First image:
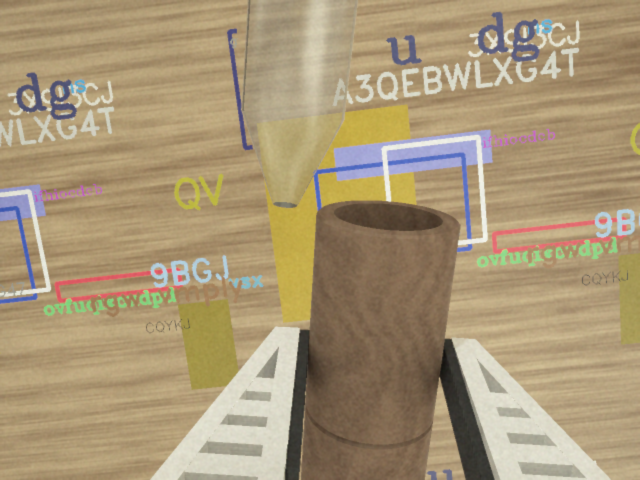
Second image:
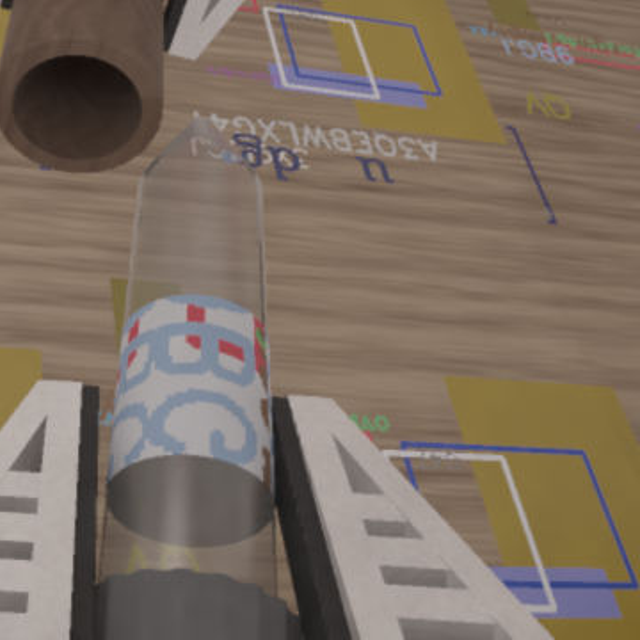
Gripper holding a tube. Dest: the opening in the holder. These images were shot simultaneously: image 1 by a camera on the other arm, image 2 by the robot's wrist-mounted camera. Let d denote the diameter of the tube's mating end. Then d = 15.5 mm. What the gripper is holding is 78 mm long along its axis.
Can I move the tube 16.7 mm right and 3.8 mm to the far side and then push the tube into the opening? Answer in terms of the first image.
No. Swing the tube's rear end 3° left, pivoting on its tip. Then make that move, and push it straight in.
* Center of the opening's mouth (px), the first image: x=387, y=215
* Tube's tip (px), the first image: x=285, y=204
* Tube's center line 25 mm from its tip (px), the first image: x=299, y=37
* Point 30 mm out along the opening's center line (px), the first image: x=407, y=19
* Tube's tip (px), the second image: x=201, y=128
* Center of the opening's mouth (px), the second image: x=77, y=109
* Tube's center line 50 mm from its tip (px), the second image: x=191, y=433
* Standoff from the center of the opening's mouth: 1.6 mm
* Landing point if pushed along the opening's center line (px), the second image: x=201, y=121
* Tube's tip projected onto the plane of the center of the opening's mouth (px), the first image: x=284, y=214
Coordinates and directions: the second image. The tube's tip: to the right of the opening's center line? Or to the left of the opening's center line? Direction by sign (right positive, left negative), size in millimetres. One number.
17.1
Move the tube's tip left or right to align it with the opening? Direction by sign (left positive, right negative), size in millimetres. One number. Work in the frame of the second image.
17.1
